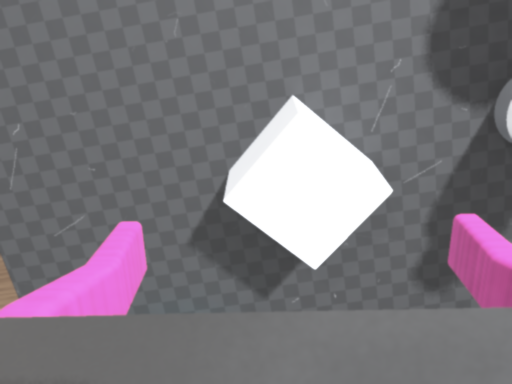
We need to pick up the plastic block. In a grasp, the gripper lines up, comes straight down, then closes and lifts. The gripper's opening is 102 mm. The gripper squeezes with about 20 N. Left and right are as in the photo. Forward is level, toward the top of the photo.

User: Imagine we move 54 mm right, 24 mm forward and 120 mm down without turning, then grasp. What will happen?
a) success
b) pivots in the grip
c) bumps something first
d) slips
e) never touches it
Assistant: c
